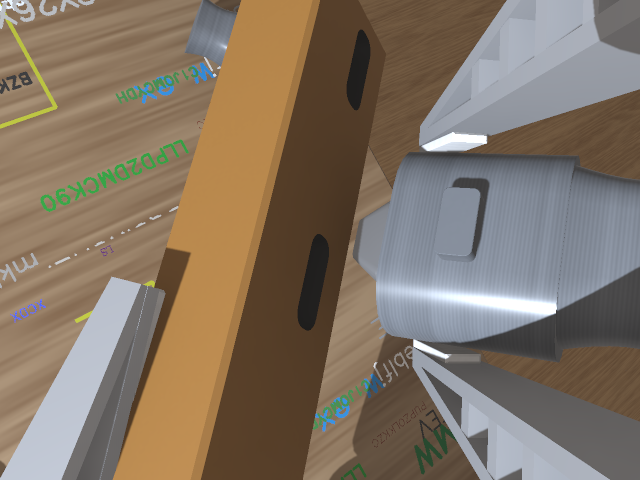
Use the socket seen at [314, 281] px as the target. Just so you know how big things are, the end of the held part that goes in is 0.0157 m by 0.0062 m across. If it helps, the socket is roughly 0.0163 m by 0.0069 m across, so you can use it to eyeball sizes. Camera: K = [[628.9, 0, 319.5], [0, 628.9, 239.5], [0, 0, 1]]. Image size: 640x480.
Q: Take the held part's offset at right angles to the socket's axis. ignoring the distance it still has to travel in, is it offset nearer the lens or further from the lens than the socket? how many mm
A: further from the lens, 15 mm

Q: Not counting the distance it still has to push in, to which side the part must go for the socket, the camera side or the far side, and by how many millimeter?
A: To the camera side, 15 mm.

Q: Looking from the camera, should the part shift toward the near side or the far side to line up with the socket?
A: Near side

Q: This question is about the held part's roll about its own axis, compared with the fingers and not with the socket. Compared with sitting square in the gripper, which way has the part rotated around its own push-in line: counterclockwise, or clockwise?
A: It has rotated clockwise, by 17.2 degrees.

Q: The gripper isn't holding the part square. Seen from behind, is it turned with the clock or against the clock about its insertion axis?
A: It's turned with the clock.

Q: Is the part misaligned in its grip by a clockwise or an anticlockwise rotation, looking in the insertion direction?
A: Clockwise

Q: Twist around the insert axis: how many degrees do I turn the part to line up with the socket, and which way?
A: 5.0°, clockwise

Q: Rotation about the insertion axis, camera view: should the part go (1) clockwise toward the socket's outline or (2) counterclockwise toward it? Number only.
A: 1

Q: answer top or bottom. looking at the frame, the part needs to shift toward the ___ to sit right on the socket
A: bottom

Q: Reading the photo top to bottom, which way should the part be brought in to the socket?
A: Toward the bottom

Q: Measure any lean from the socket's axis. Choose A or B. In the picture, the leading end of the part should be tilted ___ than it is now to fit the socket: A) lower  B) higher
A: A

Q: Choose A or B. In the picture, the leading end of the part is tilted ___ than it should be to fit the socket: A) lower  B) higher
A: B

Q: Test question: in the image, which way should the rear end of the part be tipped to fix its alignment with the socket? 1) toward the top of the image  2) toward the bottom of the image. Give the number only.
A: 1
